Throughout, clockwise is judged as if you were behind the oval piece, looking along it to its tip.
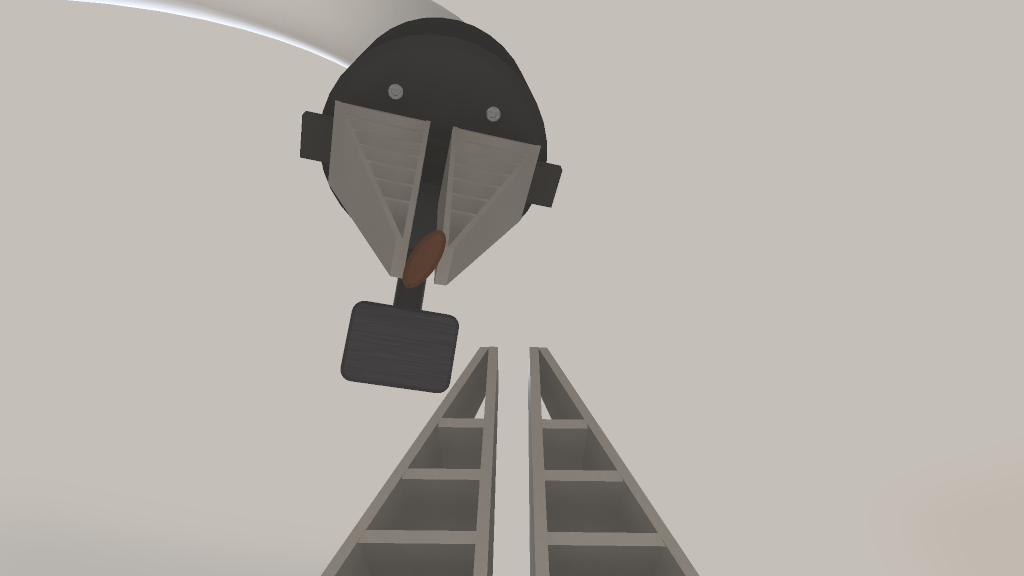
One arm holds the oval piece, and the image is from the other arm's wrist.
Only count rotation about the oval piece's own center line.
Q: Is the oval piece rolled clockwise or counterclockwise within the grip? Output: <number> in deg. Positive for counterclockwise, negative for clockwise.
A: +22.8
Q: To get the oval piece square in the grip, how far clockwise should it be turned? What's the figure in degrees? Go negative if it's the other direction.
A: +22.8
